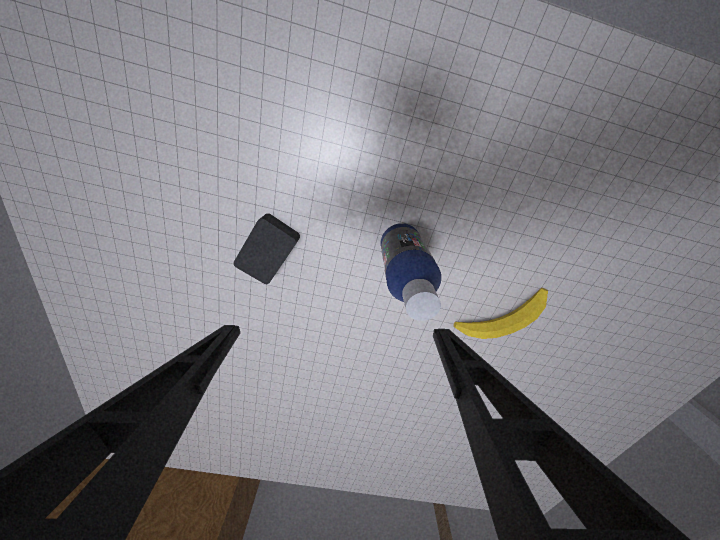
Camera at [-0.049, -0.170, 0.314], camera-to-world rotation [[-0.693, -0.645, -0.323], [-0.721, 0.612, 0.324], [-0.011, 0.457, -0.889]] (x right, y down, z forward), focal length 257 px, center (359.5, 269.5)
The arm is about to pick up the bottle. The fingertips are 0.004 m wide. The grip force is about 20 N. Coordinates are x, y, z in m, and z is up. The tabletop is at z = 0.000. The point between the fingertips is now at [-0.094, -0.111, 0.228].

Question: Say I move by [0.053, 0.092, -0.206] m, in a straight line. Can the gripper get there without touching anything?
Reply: Yes.

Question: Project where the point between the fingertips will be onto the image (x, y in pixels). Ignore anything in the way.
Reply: [266, 231]

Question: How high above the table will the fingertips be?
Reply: 0.023 m
